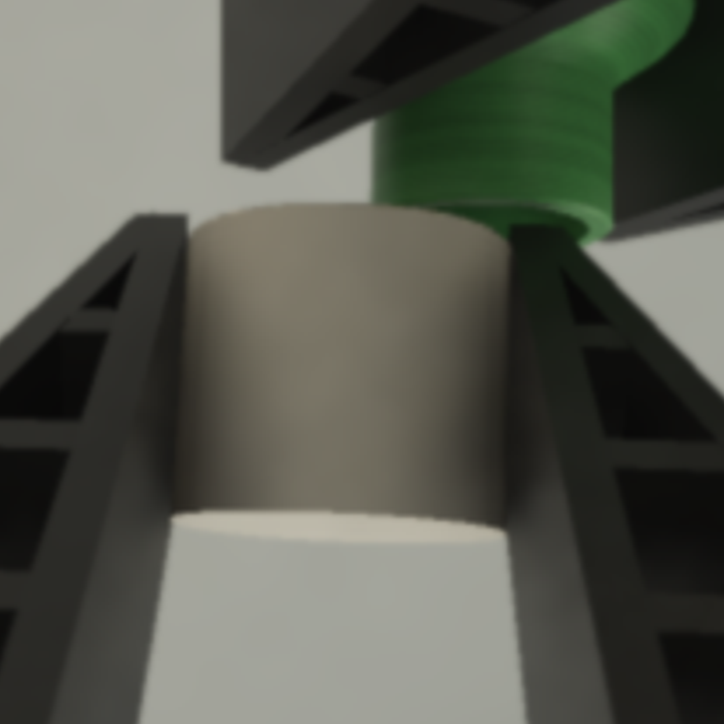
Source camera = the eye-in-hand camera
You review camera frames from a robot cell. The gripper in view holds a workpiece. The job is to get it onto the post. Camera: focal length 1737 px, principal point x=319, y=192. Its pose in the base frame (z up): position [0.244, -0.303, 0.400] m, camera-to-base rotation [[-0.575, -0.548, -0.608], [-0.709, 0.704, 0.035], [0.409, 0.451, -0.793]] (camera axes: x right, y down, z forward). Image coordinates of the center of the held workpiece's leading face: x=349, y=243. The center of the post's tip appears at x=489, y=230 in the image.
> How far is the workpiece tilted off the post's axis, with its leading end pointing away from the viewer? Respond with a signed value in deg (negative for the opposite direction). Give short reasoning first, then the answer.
If it were straight, the workpiece would be seen about 76° from end-on
It's seen about 76° from end-on
Its back end leans 76 - 76 = 0°
So: 0

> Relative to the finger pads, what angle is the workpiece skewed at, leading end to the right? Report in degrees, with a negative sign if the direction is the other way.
1

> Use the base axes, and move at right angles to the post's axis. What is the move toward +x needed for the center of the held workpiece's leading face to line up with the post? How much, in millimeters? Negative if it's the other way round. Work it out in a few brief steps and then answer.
Move to the right ≈ 10.5 mm, along [-0.55, -0.70, 0.46]
Move away from the viewer ≈ 5.1 mm, along [-0.76, 0.19, -0.62]
x: 10.5 × -0.55 + 5.1 × -0.76 = -9.7 mm
So: -9.7

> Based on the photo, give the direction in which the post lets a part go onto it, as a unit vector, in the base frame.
[0.35, -0.69, -0.63]

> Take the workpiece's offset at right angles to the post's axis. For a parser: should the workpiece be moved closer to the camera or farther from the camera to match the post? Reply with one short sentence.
It should be moved farther from the camera.

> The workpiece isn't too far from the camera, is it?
No, it isn't.

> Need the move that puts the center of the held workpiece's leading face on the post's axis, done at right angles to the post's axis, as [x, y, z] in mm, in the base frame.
[-9.6, -6.4, 1.7]
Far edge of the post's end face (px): x=485, y=258
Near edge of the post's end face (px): x=495, y=197
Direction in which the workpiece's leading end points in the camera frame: [0.04, -0.96, 0.27]
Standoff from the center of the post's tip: 2.5 mm
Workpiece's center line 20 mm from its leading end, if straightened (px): x=341, y=519
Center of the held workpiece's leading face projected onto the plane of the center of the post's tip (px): x=350, y=210
